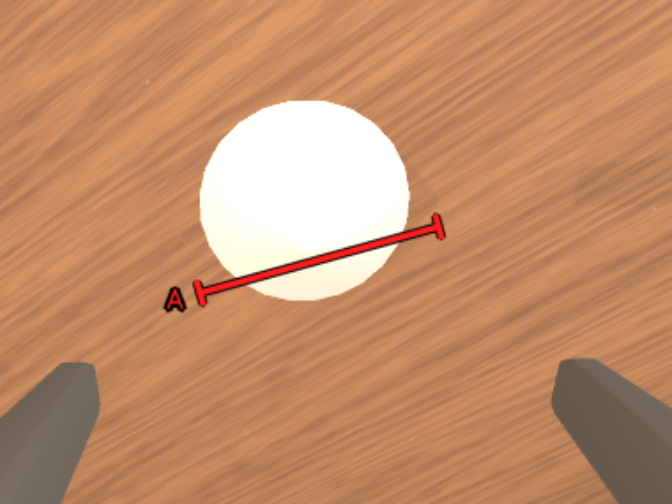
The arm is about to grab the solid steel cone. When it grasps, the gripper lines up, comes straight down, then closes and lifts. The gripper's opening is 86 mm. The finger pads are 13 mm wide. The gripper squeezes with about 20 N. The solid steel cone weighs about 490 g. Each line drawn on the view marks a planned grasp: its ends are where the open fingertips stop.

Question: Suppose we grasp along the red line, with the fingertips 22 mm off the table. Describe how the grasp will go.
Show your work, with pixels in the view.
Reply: Open fingertips: (200, 293) and (438, 226)
Way in: clear.
The fingers overlap it by 10 mm from their tips.
They meet a corner or a slope.
That's too steep for friction to hold.
Answer: It slips out of the fingers as they lift.
